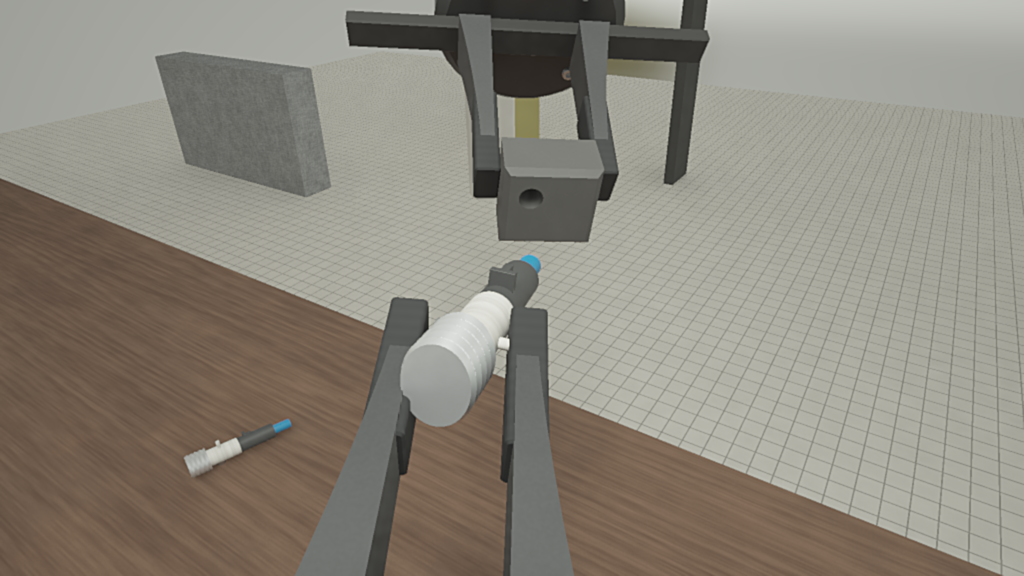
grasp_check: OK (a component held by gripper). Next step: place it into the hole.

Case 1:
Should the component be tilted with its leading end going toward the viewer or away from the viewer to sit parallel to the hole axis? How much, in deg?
toward, 27°

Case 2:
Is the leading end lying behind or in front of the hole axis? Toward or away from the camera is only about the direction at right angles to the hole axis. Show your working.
Leading end at [530, 265], hole at [531, 198]
Gap along the axis ≈ 19.4 mm
Pushed straight in, it lands at [524, 220]
Its miss has a component of 20.6 px away from the viewer
Scale that way ≈ 2.73 px/mm
Offset = 20.6 / 2.73 = 7.5 mm
Answer: behind

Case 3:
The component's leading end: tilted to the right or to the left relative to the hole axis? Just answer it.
right

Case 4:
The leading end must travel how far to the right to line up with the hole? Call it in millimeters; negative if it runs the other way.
2.8

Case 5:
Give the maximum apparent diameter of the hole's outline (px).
25 px

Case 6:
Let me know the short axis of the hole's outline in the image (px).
20 px

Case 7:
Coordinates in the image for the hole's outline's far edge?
[532, 208]

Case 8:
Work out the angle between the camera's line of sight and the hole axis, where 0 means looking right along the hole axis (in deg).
37°

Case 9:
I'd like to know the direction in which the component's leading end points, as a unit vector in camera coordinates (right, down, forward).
[0.27, -0.34, 0.90]

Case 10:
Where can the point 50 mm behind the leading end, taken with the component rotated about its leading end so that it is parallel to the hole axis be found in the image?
[551, 421]
